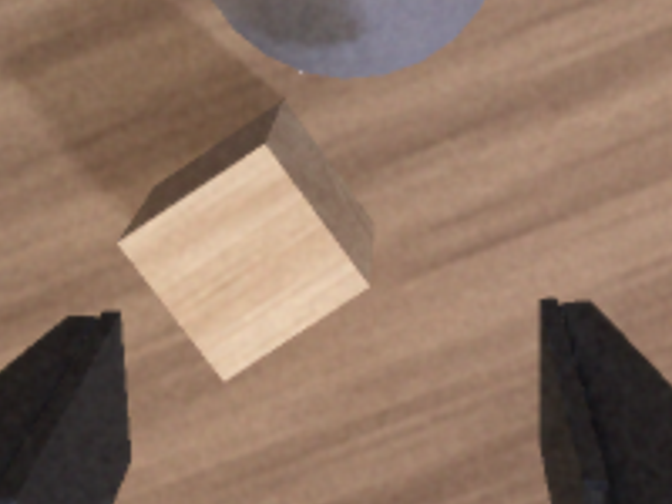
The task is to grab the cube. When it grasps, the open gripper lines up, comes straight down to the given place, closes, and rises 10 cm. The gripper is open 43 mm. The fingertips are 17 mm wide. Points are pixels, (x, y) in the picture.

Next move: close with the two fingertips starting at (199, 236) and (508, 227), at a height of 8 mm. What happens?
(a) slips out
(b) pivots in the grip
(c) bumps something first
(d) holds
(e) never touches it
c
